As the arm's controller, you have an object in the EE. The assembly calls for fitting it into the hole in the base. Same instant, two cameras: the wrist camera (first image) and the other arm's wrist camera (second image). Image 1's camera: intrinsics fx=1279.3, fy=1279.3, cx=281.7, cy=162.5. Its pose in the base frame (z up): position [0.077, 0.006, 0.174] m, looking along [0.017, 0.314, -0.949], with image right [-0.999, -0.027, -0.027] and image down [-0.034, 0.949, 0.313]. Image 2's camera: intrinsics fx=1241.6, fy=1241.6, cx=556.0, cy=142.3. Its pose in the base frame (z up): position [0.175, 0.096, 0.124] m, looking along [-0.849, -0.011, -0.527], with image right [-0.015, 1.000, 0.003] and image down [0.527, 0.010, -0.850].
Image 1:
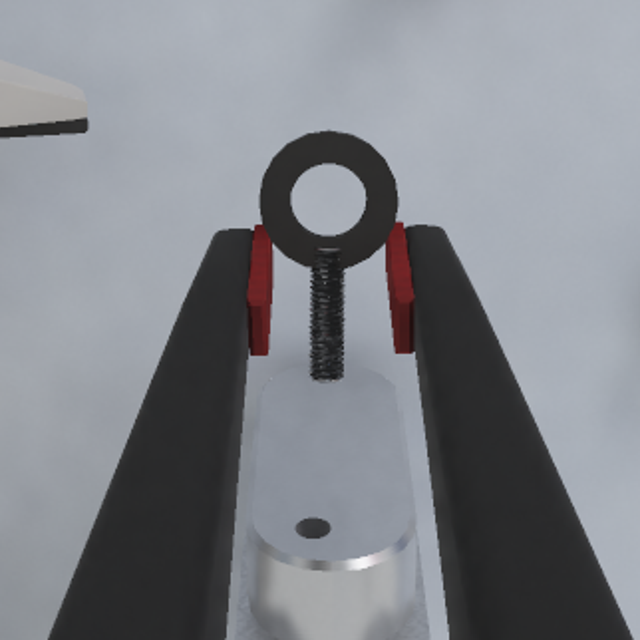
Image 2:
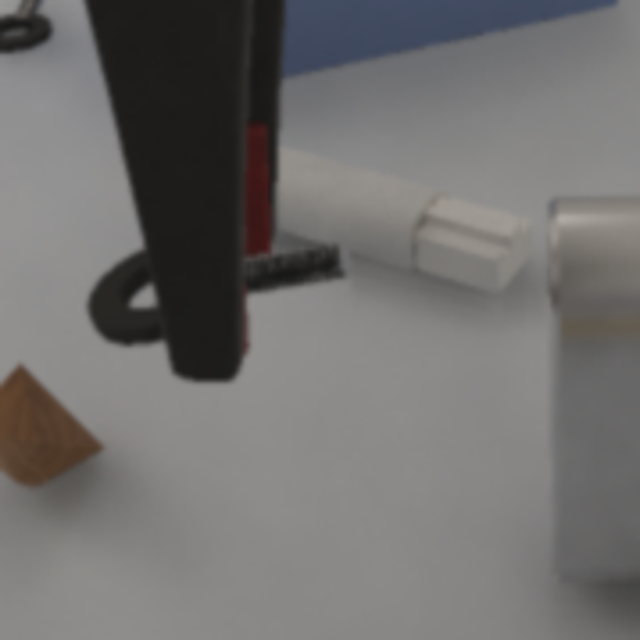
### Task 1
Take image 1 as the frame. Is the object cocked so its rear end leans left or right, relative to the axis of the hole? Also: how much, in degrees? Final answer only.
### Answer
Right, 1 degree

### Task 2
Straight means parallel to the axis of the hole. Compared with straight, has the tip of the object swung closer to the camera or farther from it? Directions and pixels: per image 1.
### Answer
closer

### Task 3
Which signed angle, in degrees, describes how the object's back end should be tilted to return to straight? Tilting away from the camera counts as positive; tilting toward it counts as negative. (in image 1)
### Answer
-11°

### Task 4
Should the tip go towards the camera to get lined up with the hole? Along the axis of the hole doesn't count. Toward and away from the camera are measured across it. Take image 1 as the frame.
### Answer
No
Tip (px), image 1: (326, 377)
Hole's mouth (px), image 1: (313, 528)
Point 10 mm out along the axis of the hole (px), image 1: (311, 453)
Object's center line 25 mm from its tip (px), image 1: (329, 154)
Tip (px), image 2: (346, 259)
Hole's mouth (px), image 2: (549, 283)
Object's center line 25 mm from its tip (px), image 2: (117, 297)
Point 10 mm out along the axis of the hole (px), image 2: (452, 285)
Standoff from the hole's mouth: 20.9 mm
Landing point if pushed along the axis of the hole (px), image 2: (549, 256)
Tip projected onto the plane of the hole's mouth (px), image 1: (328, 539)
